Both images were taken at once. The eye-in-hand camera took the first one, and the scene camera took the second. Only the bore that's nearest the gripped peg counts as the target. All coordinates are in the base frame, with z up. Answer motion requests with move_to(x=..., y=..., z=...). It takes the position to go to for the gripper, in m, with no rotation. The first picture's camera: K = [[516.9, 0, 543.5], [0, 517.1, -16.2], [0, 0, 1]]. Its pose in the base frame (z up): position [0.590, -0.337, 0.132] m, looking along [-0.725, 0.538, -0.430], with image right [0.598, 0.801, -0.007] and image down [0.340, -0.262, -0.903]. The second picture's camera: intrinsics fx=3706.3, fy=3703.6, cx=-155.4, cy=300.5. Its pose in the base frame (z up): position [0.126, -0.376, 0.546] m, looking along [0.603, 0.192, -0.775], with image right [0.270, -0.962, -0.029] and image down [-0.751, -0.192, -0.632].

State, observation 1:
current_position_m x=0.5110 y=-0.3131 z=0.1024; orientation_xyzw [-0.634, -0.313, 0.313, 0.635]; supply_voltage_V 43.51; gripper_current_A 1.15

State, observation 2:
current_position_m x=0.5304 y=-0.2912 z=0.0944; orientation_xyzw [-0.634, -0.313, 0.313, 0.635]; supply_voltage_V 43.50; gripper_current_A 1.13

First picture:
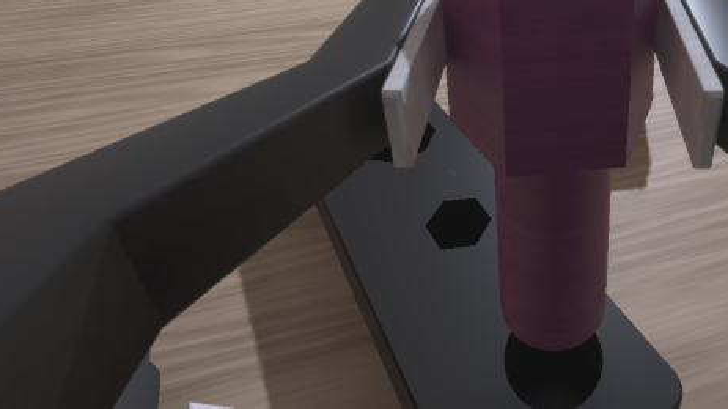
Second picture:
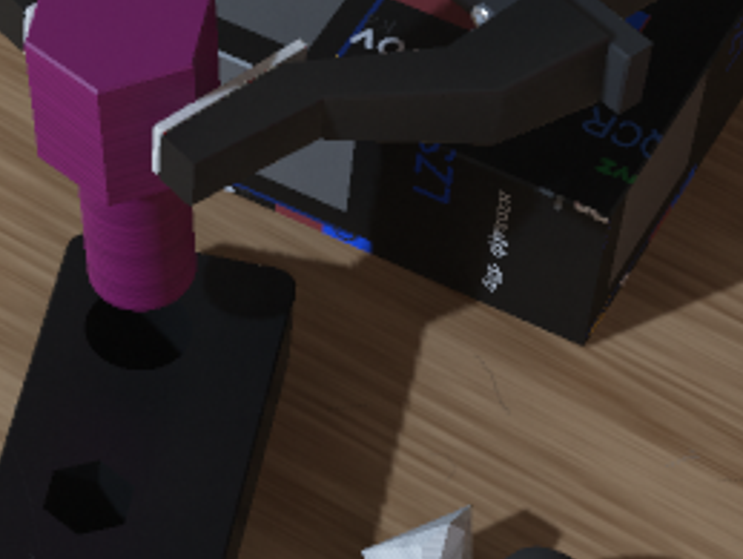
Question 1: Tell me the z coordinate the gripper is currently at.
0.0944
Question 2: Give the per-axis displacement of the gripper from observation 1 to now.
x=0.0194 y=0.0219 z=-0.0080
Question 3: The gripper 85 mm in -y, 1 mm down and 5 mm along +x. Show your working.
Now at x=0.5304 y=-0.2912 z=0.0944
Move by x=0.0050 y=-0.0850 z=-0.0010
x: 0.5304 + 0.0050 = 0.5354
y: -0.2912 - 0.0850 = -0.3762
z: 0.0944 - 0.0010 = 0.0934
So: move_to(x=0.5354, y=-0.3762, z=0.0934)
